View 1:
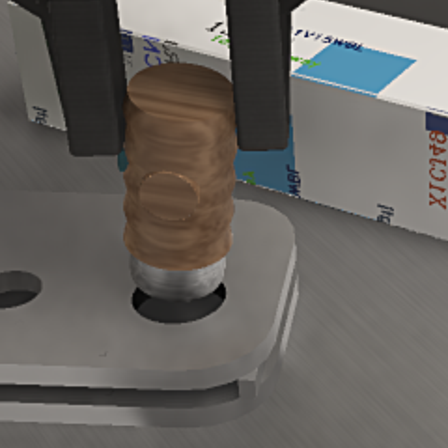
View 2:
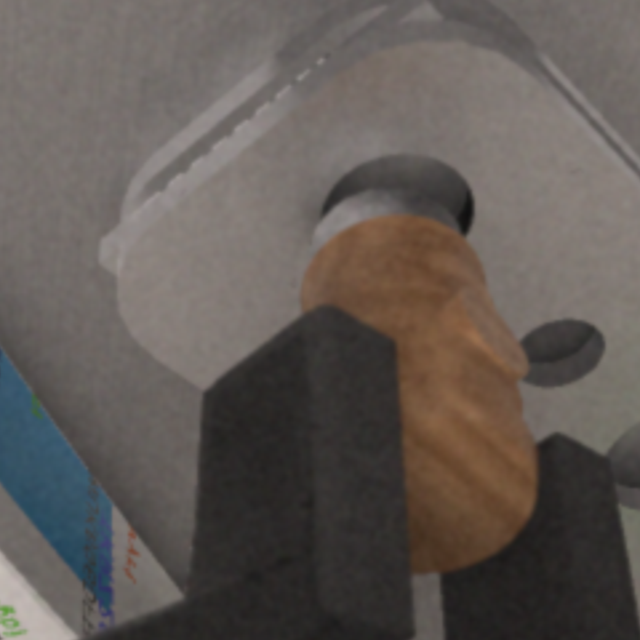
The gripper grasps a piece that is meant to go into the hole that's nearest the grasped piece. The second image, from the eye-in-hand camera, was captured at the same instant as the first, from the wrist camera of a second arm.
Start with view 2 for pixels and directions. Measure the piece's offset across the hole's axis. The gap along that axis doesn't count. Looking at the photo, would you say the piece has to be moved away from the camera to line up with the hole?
No
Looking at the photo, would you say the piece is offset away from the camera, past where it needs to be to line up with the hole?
Yes
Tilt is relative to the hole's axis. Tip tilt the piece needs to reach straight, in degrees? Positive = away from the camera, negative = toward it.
-9°
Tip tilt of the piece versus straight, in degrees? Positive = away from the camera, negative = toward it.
+9°
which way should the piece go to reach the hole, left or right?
right
